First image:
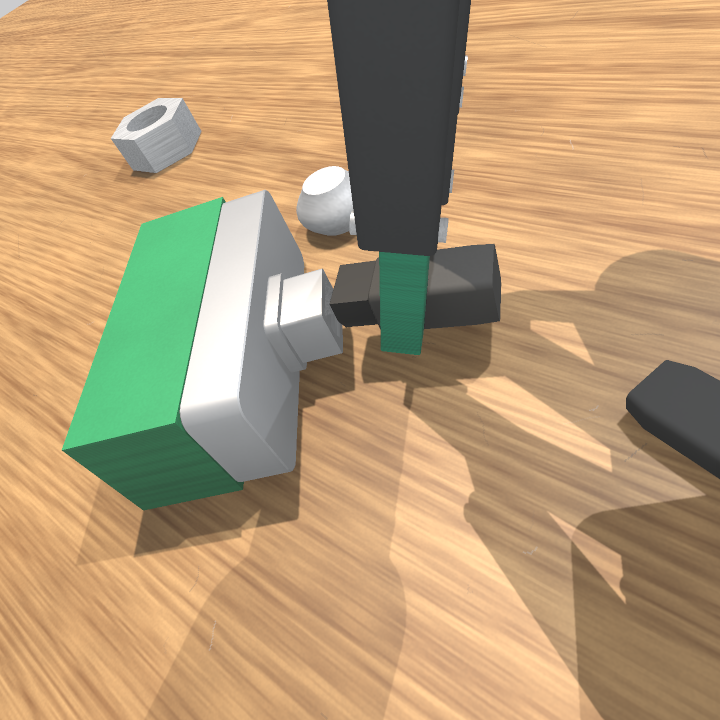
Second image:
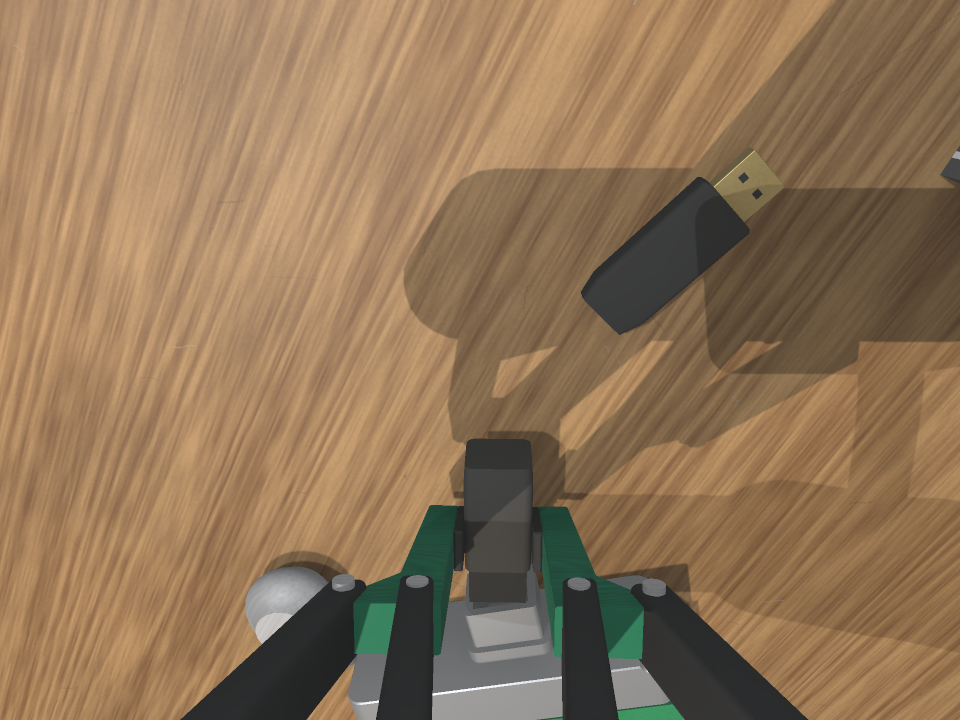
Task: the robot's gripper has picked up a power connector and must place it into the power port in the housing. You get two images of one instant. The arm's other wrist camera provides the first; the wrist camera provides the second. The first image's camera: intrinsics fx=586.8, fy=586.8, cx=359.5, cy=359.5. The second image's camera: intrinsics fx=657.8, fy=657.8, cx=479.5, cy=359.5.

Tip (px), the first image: x=341, y=299
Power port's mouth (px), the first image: x=332, y=310
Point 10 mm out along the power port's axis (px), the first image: x=364, y=302
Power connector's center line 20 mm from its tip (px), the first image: x=406, y=292
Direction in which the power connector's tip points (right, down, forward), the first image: [-0.94, 0.06, 0.34]
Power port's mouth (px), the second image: x=500, y=588
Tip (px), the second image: x=497, y=586
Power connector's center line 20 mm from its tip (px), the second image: x=498, y=531
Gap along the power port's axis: 4.1 mm
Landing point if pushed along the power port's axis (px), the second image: x=500, y=597
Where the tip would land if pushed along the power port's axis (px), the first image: x=328, y=302

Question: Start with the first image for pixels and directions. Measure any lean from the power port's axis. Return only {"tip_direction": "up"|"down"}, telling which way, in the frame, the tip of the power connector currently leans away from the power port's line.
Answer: {"tip_direction": "up"}

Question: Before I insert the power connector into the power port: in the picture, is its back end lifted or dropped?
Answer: Dropped

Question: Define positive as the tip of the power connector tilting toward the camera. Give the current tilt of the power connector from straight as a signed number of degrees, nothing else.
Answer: -9

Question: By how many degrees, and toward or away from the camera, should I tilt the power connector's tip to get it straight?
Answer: 9 degrees, toward the camera.

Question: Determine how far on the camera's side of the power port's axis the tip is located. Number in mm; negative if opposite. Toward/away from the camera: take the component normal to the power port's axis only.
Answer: 2.4

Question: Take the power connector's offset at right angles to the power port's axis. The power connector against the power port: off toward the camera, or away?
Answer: toward the camera

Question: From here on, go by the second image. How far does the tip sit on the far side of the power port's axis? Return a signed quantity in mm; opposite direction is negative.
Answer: -3.5

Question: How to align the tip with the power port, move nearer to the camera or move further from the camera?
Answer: Further
